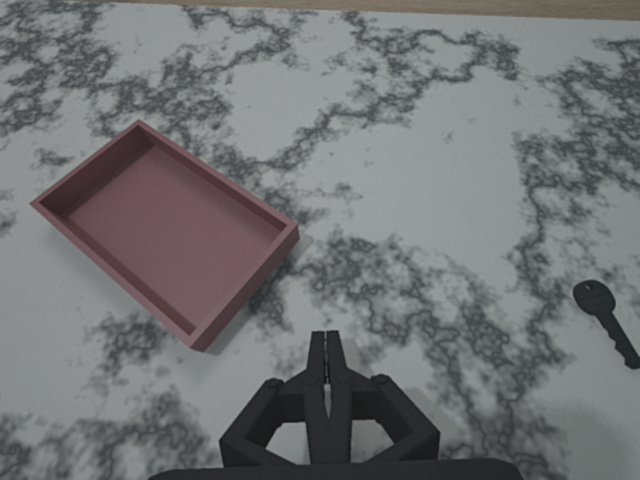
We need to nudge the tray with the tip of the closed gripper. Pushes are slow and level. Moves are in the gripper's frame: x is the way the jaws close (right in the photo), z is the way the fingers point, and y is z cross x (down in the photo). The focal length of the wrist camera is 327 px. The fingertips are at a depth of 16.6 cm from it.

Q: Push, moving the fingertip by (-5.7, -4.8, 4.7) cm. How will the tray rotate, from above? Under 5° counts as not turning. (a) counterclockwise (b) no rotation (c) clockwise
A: a

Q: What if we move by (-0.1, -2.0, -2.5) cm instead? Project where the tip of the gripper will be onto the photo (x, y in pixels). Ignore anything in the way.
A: (323, 340)

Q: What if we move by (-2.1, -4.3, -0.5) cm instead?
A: (275, 272)

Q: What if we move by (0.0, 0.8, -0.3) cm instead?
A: (326, 358)

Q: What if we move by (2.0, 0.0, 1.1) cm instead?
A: (362, 328)
